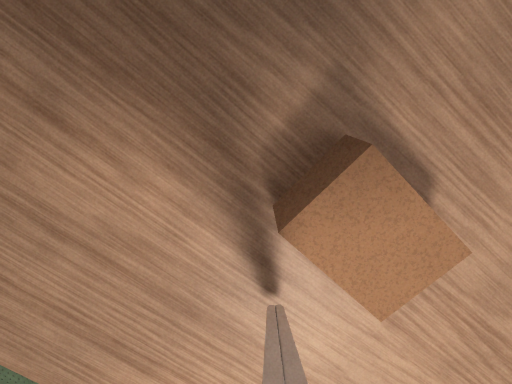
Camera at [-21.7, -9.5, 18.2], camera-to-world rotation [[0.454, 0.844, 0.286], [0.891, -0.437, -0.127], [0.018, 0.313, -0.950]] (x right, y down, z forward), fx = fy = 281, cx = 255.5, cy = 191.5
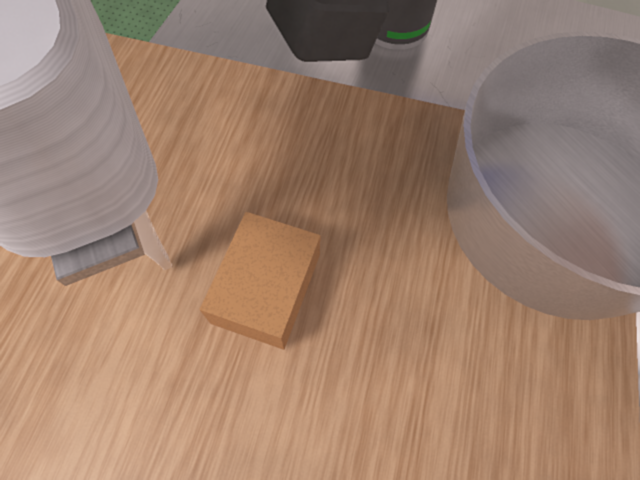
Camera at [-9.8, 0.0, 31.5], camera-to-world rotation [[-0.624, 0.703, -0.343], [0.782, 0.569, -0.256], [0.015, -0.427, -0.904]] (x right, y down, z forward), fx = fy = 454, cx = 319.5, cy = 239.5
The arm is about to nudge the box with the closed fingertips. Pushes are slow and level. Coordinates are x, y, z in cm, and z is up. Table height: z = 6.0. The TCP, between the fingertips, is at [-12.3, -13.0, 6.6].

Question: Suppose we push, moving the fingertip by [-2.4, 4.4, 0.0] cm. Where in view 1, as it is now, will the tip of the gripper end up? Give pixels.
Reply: [339, 233]

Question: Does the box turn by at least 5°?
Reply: No
